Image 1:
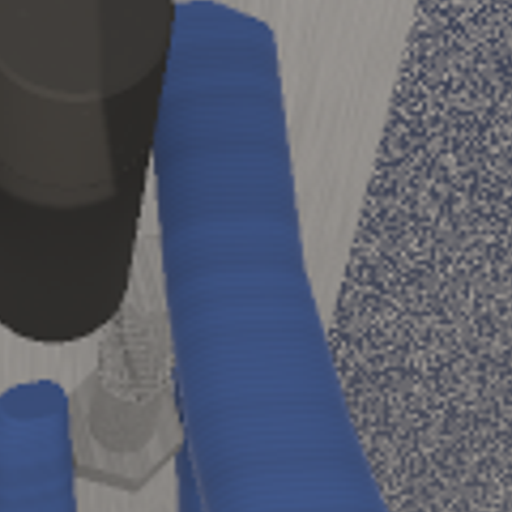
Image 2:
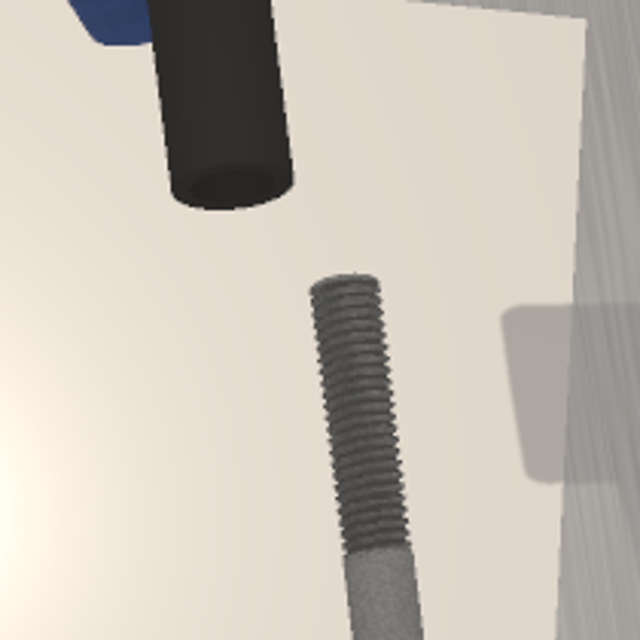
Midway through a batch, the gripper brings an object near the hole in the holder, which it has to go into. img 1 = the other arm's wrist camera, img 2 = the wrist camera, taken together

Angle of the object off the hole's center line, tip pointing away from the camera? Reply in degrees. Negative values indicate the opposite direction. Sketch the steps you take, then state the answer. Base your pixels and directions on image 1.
Tip at (156, 272)
30 mm back along its center line: (128, 393)
If it were straight, that would be at (131, 394)
The difference has a component of 0.7 px further from the camera
At about 11.91 px/mm, that's 0.7 / 11.91 = 0.1 mm
Its back end leans asin(0.1 / 30) = 0° that way
Answer: 0

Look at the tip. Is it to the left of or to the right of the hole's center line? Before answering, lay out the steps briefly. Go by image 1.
Tip at (156, 272), hole at (52, 269)
Gap along the axis ≈ 8.8 mm
Pushed straight in, it lands at (165, 228)
Its miss has a component of 105.6 px to the right
Scale that way ≈ 15.2 px/mm
Offset = 105.6 / 15.2 = 6.9 mm
Answer: Right

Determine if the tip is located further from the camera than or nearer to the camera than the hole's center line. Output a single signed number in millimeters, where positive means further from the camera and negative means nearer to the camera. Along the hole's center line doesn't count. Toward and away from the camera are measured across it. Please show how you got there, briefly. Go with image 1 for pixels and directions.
Image 1: tip at (156, 272), hole at (52, 269)
Image 2: tip at (344, 284), hole at (233, 187)
Let g be the gap along the axis, d the offset away from image 1's camera, and s the offset to the right in image 1
s ≈ 6.9 mm
In image 1 it looks -0.4 mm out along the axis: 0.33 g - 0.94 d + 0.06 s = -0.4
In image 2 it looks 8.4 mm out along the axis: 0.93 g + 0.32 d - 0.16 s = 8.4
Solving: g = 8.9 mm, d = 4.0 mm
Answer: 4.0

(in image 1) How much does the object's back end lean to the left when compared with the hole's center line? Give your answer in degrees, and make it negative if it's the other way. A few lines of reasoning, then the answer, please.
Tip at (156, 272)
30 mm back along its center line: (128, 393)
If it were straight, that would be at (131, 394)
The difference has a component of 2.8 px to the left
At about 12.34 px/mm, that's 2.8 / 12.34 = 0.2 mm
Its back end leans asin(0.2 / 30) = 0° that way
Answer: 0
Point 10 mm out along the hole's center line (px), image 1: (48, 317)
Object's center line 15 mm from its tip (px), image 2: (366, 465)
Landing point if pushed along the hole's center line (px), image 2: (330, 179)

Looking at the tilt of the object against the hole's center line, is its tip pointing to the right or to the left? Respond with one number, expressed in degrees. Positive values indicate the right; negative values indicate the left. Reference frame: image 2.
0

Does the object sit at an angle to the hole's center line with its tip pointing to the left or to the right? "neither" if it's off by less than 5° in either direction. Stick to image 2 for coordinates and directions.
neither
